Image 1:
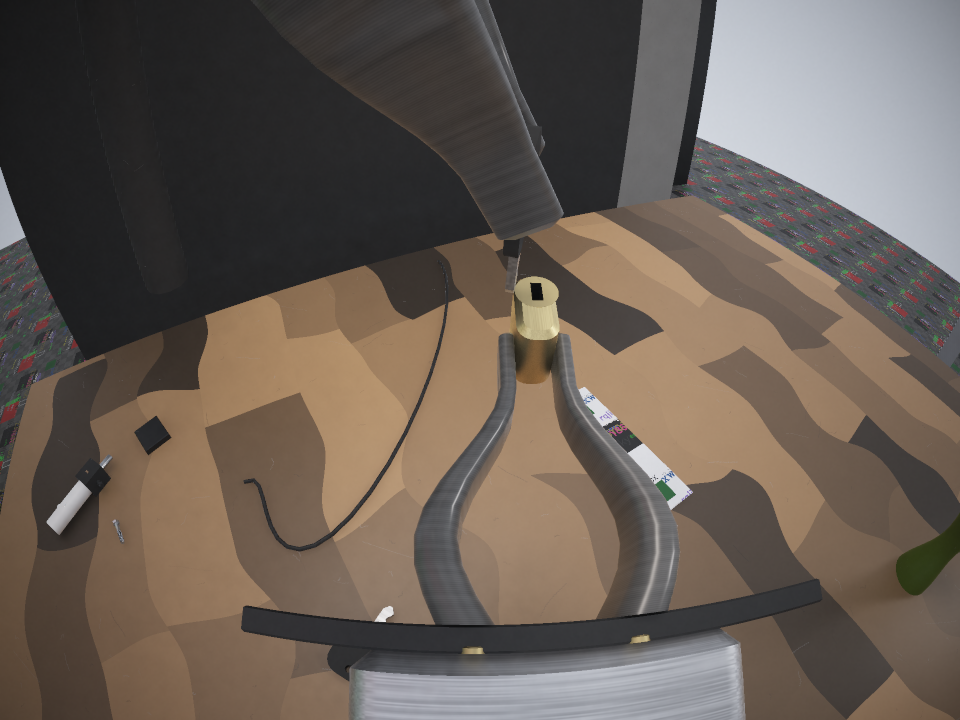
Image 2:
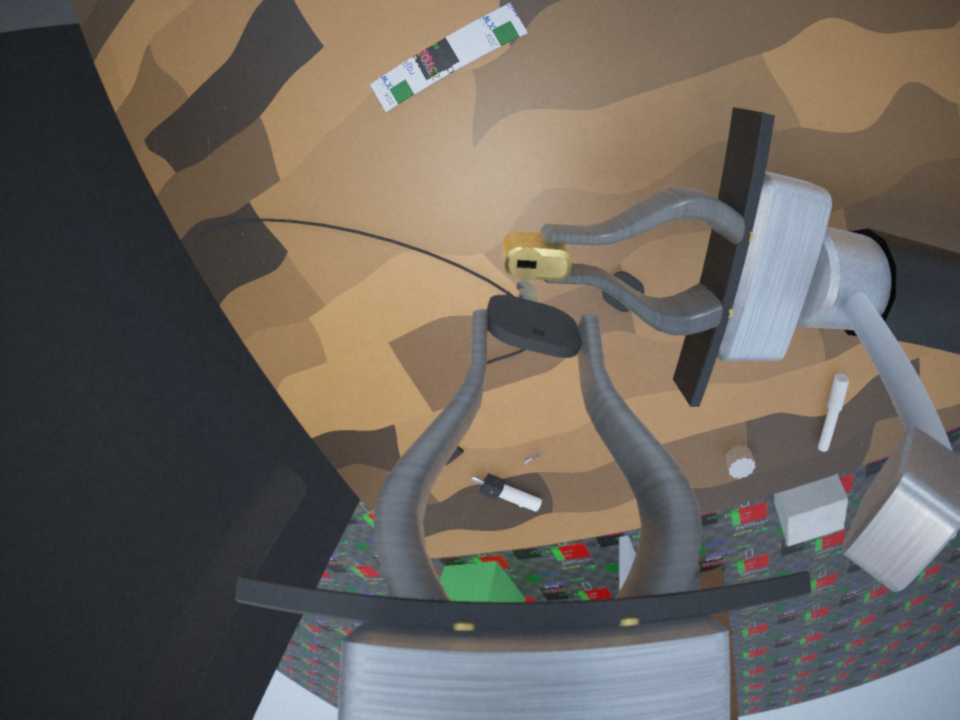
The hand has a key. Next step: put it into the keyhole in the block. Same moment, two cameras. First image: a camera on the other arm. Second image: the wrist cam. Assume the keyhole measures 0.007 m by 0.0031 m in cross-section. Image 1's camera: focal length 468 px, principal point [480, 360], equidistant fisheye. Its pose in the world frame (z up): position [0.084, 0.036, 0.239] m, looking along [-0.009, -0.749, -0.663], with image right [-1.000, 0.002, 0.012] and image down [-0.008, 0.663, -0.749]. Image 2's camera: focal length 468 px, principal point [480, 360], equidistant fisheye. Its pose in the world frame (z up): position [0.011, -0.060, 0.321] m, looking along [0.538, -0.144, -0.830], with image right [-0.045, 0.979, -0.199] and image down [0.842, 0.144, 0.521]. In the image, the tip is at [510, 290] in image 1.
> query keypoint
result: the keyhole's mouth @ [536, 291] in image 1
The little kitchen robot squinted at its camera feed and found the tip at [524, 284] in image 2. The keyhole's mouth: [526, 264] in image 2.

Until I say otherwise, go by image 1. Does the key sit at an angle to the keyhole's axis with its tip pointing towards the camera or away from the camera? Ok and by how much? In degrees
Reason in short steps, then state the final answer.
If it were straight, the key would be seen about 46° from end-on
It's seen about 46° from end-on
Its back end leans 46 - 46 = 0°
Final answer: 0°
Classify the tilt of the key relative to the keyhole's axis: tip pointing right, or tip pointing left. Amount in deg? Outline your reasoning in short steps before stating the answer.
Tip at [510, 290]
30 mm back along its center line: [522, 197]
If it were straight, that would be at [517, 197]
The difference has a component of 5.1 px right
At about 4.35 px/mm, that's 5.1 / 4.35 = 1.2 mm
Its back end leans asin(1.2 / 30) = 2° that way, so its tip points left
Final answer: left, 2°
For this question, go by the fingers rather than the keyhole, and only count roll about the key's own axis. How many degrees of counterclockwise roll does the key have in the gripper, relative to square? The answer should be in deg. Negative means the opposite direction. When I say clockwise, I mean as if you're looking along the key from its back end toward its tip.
-13
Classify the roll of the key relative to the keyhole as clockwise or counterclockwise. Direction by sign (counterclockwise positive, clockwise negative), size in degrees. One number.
-13
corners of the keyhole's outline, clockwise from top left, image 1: [530, 282], [541, 283], [543, 300], [532, 300]
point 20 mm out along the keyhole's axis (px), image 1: [544, 233]
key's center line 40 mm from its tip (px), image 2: [536, 336]
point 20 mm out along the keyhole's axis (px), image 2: [531, 287]
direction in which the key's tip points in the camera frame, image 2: [0.01, -0.51, 0.86]
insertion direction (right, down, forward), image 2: [0.01, -0.54, 0.84]
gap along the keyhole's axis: 0.2 mm
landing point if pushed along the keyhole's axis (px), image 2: [524, 283]
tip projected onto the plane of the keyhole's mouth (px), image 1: [510, 290]
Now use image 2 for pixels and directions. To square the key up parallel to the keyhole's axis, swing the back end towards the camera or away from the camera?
away
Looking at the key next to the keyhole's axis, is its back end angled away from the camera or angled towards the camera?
towards
